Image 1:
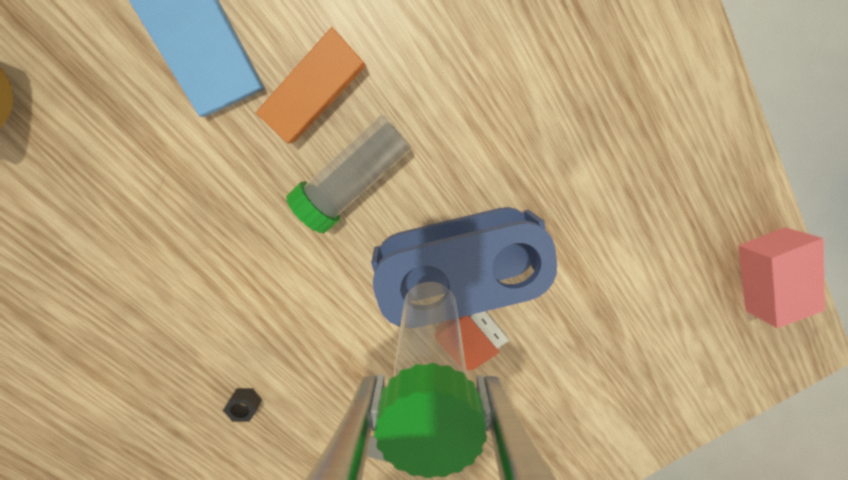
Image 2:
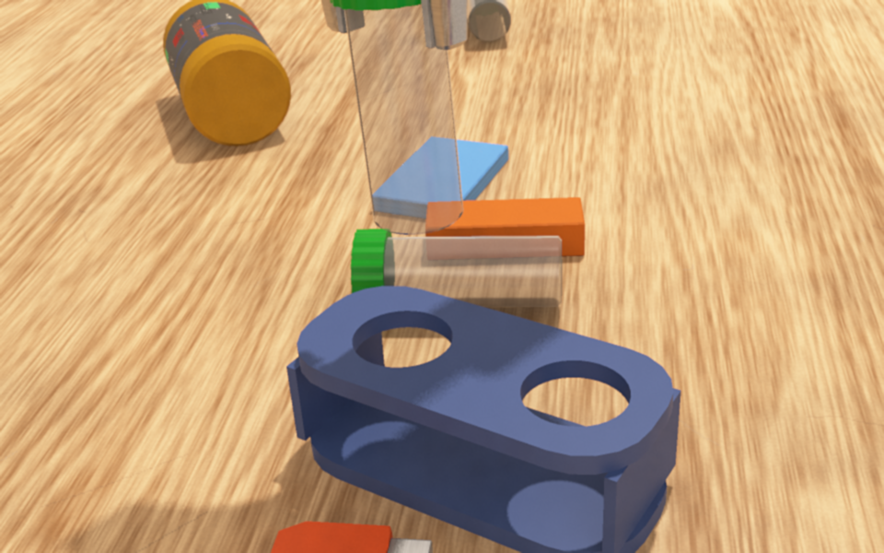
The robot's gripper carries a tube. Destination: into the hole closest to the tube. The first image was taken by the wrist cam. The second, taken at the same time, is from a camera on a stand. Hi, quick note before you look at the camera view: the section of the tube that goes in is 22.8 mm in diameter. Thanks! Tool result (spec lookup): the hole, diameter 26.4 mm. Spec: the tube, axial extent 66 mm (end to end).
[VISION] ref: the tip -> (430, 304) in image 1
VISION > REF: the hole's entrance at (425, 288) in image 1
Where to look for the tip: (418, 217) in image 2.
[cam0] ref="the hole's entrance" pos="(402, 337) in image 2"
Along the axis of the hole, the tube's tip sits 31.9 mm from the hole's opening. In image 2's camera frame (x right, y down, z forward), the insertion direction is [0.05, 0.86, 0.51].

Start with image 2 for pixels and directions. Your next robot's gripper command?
Swing the tube's back end 2.5° right and 3.9° toward the camera, pivoting on its tip. Shift the tube 6.6 mm left and 5.9 mm toward the camera. Then slide it straight in.
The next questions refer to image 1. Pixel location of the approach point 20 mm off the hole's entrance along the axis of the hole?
(428, 308)
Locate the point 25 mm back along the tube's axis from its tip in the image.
(430, 339)
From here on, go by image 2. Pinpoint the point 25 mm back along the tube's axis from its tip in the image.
(407, 123)
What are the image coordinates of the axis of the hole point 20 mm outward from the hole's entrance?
(396, 272)
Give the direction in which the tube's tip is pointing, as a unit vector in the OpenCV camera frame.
[0.10, 0.89, 0.45]
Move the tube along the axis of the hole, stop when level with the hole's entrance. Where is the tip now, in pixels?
(426, 323)
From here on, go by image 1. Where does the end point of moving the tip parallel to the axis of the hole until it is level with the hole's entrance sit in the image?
(424, 273)
